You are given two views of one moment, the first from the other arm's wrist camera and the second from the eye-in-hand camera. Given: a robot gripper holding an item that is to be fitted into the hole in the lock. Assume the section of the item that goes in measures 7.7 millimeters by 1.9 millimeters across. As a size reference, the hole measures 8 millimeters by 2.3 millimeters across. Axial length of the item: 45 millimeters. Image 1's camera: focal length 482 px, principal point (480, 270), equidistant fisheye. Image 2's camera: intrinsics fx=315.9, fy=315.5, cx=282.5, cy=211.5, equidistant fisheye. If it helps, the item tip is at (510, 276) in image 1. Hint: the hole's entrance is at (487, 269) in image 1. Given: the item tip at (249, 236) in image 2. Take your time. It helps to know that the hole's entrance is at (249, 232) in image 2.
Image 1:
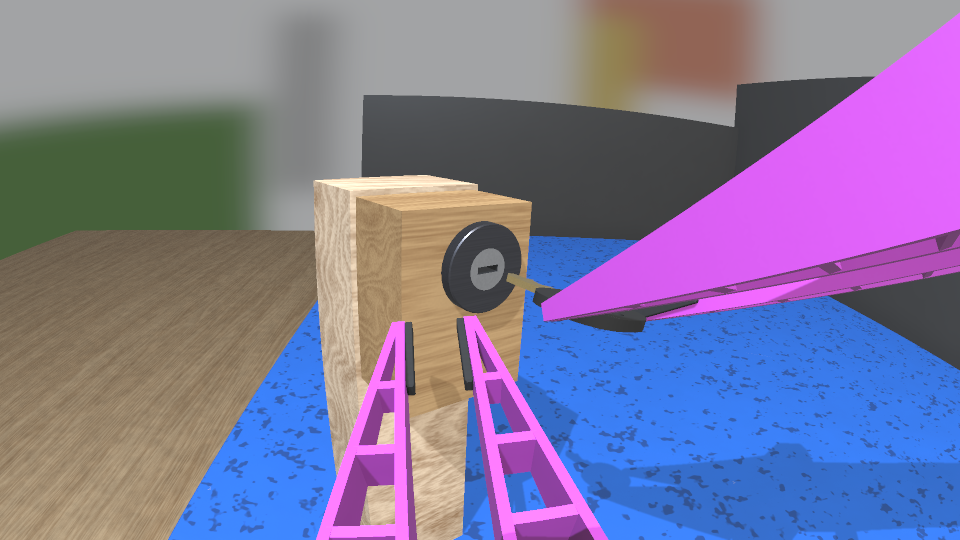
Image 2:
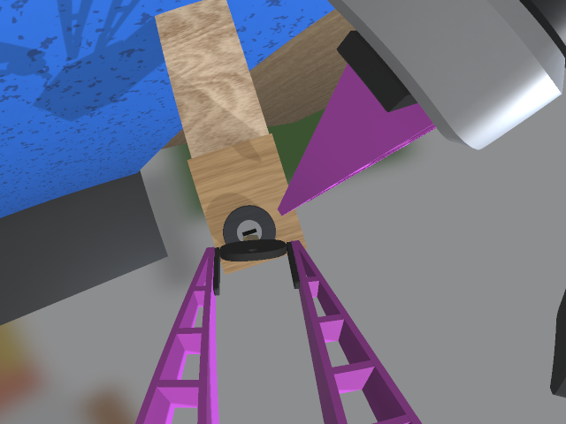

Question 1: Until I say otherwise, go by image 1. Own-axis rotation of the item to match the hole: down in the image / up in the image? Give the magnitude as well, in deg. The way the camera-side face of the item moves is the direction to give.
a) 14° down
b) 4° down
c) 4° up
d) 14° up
a

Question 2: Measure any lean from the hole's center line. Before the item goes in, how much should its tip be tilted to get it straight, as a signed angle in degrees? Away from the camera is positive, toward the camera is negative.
-2°

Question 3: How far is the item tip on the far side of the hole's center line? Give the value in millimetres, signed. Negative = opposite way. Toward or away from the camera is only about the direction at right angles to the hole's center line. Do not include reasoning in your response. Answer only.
-0.3
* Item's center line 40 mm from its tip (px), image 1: (614, 319)
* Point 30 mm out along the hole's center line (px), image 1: (556, 297)
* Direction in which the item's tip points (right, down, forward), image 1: [-0.58, -0.25, 0.77]
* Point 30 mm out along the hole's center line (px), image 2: (249, 242)
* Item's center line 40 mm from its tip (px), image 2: (254, 253)
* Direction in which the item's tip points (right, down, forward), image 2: [-0.14, -0.09, 0.99]
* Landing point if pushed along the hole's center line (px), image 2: (249, 233)
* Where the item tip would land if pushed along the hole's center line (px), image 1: (487, 267)
